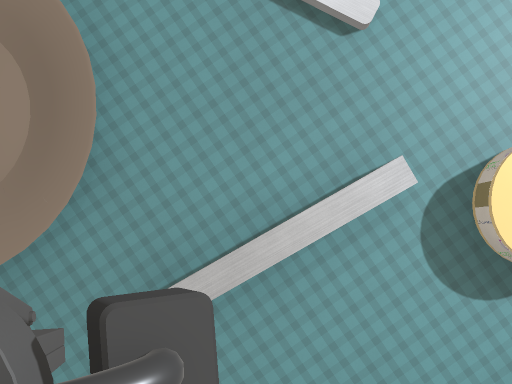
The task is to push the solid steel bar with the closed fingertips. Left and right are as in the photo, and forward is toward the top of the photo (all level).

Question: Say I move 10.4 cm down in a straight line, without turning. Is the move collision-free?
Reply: Yes
